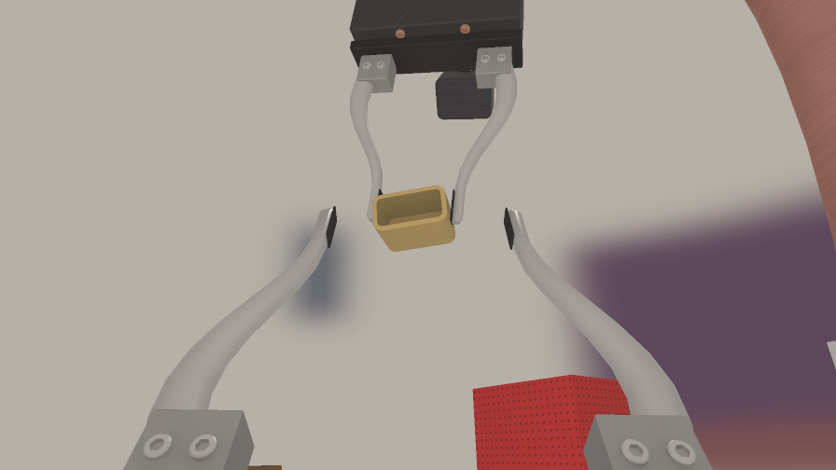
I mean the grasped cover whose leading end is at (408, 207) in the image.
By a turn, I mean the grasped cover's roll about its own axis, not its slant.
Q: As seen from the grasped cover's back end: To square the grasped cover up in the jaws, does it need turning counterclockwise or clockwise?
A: Counterclockwise
